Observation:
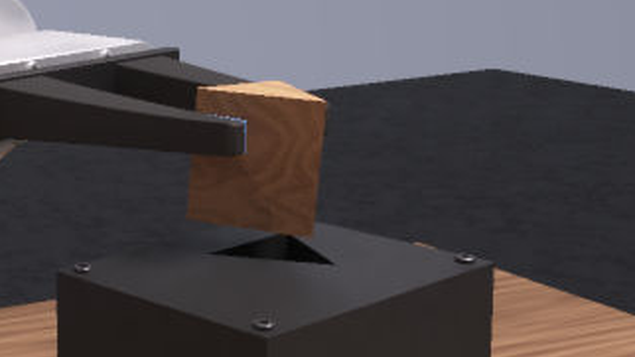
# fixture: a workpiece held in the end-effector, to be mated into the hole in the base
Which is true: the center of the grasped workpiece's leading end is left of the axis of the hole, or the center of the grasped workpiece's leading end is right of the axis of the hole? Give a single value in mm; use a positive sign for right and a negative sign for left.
-6.2

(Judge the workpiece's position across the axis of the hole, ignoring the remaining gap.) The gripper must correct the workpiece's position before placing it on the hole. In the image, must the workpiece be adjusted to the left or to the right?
To the right

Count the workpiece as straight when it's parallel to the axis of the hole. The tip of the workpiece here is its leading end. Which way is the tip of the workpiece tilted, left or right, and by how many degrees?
Left, 5 degrees

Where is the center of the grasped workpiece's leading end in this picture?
[254, 221]

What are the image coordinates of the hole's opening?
[276, 249]

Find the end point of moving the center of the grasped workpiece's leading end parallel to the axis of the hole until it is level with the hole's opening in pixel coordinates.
[254, 248]

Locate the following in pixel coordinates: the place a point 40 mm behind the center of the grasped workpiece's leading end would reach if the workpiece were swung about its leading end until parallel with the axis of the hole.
[255, 91]
